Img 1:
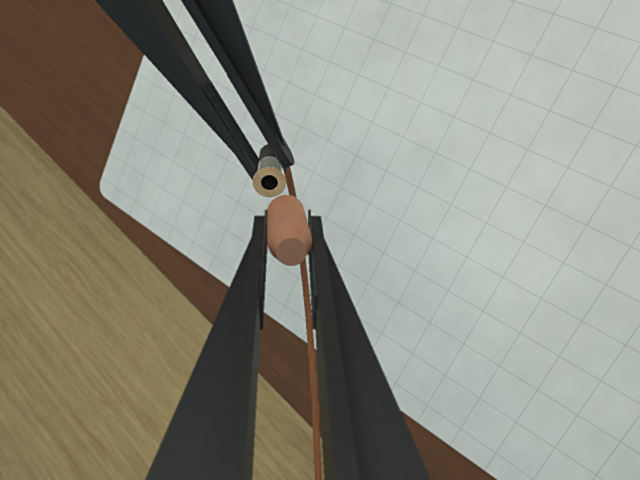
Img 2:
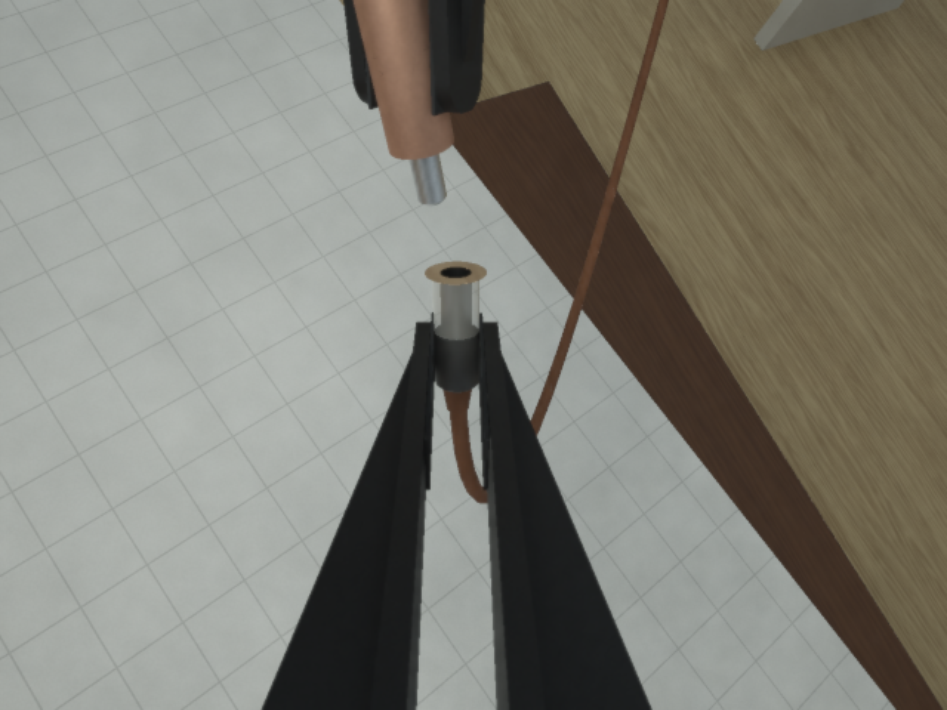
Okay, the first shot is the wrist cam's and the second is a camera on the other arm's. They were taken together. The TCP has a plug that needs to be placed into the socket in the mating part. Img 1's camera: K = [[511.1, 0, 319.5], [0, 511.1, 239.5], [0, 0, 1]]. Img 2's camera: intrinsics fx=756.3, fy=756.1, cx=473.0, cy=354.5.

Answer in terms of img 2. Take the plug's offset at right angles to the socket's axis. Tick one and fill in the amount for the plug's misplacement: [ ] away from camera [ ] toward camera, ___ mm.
Away from camera, 3.5 mm
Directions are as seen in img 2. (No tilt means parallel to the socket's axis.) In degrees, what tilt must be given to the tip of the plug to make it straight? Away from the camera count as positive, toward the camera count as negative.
-10.2°
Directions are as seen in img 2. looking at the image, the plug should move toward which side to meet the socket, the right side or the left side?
the right side
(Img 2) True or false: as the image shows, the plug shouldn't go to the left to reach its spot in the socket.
True
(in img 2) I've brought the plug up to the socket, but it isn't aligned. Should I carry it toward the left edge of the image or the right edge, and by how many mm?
The right edge, 4.0 mm
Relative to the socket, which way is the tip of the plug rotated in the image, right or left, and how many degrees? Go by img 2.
Right, 9.1 degrees
